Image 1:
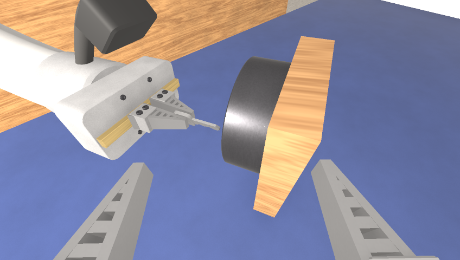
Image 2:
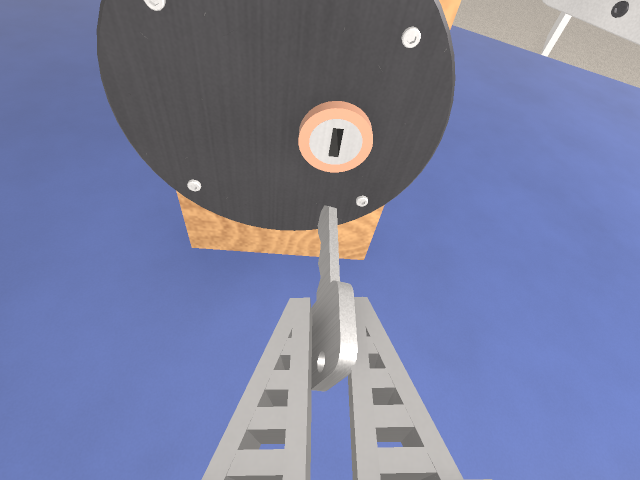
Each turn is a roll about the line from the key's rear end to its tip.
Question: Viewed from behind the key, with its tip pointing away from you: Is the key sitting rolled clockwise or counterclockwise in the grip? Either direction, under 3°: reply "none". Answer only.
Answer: clockwise
